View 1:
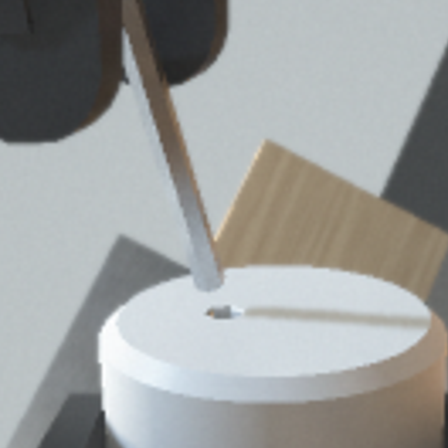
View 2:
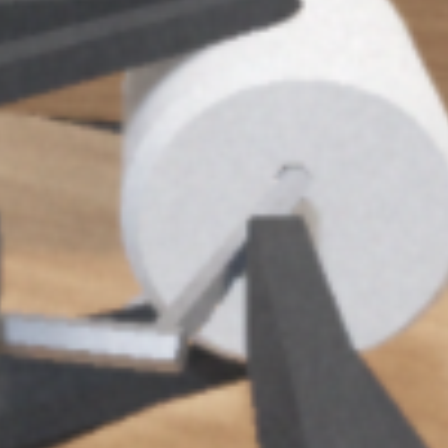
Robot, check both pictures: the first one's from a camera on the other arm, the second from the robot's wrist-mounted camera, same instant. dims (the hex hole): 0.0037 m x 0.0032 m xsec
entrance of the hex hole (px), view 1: x=224, y=312
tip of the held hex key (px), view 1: x=211, y=284
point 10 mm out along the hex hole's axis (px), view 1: x=222, y=221
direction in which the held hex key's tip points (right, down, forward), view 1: [0.21, 0.76, 0.61]
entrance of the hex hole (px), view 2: x=293, y=180
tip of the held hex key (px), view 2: x=296, y=181
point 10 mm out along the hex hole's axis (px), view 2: x=303, y=225
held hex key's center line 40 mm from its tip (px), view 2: x=173, y=332
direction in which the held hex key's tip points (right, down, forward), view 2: [0.39, -0.24, 0.89]
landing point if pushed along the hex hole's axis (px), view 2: x=293, y=168
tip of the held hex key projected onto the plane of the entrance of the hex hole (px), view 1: x=212, y=311
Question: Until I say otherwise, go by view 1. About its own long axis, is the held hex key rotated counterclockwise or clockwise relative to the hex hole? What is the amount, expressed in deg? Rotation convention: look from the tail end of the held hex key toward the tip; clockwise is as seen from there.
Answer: Unclear from this view: probably between 16° clockwise and 16° counterclockwise. A closer look or another angle would help.
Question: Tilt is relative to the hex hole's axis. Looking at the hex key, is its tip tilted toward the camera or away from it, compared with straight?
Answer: away
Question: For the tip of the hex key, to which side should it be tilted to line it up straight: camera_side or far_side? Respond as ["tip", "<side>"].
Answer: ["tip", "camera_side"]
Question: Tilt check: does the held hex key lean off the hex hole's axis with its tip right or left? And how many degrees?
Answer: right, 13°
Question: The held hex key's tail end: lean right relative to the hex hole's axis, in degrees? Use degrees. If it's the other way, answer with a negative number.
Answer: -13
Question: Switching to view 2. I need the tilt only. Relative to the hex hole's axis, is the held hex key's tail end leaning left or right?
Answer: left
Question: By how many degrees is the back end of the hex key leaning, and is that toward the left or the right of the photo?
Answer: 17°, toward the left.
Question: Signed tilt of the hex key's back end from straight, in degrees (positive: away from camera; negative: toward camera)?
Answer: -12°
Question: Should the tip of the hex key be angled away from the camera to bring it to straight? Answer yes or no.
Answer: no
